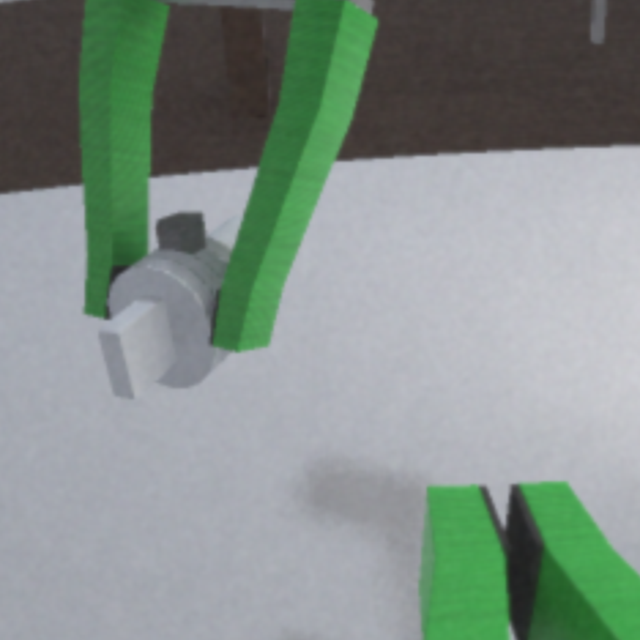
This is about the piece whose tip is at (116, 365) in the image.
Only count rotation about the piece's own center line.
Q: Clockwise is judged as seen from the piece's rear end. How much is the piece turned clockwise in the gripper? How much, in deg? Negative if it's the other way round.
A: 7
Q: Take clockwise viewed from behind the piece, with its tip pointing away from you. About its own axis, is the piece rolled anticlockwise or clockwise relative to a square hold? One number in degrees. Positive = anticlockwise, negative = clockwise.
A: -7
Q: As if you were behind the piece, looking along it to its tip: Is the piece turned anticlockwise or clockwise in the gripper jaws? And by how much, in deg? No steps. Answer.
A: clockwise, 7°
